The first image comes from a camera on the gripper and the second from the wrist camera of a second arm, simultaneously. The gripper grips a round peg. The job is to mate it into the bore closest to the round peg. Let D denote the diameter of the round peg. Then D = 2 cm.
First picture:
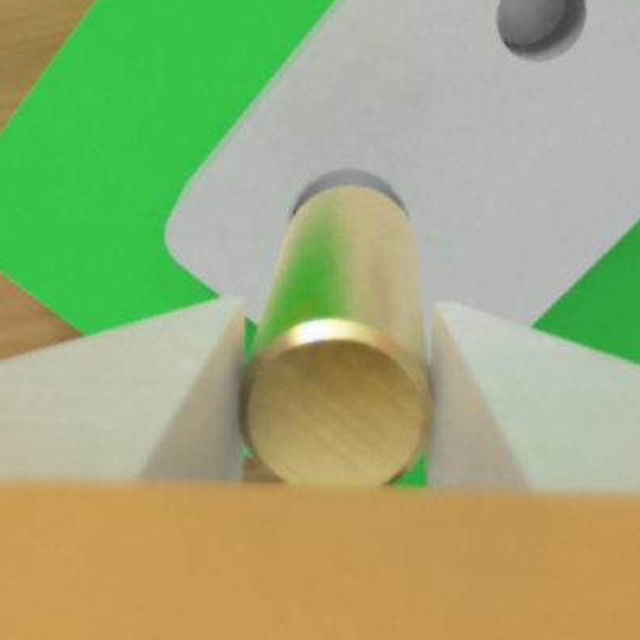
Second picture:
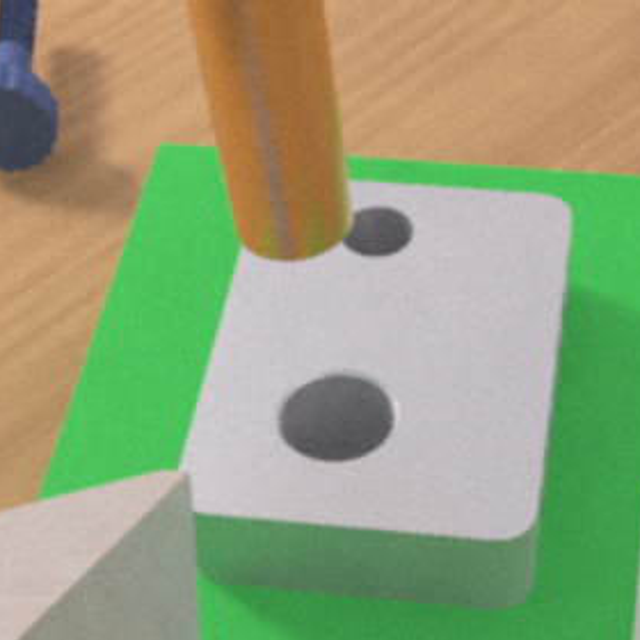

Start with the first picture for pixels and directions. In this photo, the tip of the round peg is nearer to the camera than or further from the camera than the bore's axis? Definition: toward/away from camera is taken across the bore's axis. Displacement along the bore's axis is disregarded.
nearer
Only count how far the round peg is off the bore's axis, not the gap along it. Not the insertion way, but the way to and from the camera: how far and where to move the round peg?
9.0 mm farther from the camera
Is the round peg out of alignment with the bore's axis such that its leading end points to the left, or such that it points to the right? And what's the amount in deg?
2 degrees right
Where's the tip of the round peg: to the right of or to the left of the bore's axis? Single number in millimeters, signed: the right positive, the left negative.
0.4
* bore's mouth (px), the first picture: (347, 230)
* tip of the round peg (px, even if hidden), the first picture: (350, 249)
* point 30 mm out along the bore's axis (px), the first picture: (347, 286)
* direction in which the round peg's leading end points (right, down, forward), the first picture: [0.04, -0.42, 0.91]
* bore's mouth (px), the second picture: (337, 414)
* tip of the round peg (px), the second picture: (295, 226)
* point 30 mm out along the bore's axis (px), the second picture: (324, 296)
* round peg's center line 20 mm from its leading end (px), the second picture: (277, 126)
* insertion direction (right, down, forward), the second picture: [0.03, 0.54, 0.84]
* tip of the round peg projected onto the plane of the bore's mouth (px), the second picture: (314, 384)
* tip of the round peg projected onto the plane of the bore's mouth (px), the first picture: (350, 183)
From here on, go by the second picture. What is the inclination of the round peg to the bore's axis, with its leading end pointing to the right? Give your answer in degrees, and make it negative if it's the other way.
3
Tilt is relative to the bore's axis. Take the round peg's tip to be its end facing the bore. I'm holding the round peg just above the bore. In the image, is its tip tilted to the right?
Yes
